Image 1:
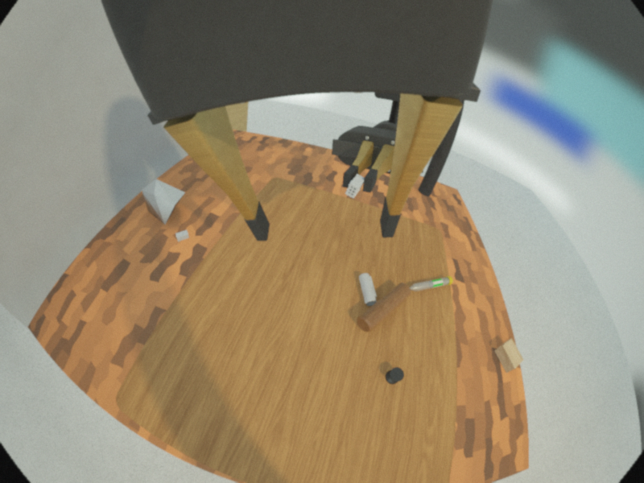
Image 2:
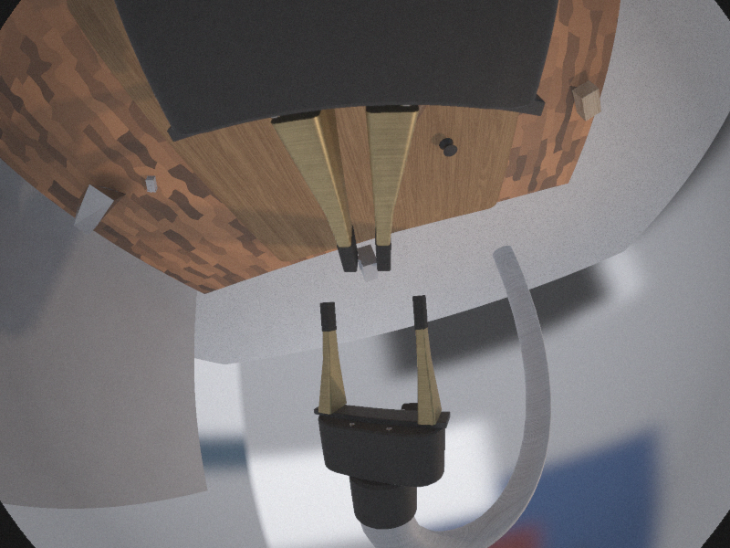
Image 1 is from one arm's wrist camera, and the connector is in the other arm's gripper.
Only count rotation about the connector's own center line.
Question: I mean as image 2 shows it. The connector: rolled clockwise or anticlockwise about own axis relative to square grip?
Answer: anticlockwise
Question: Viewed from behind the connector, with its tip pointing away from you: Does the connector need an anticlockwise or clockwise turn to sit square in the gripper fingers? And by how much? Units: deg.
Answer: 18 degrees clockwise
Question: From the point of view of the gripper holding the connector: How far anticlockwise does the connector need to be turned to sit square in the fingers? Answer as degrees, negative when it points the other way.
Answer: -18
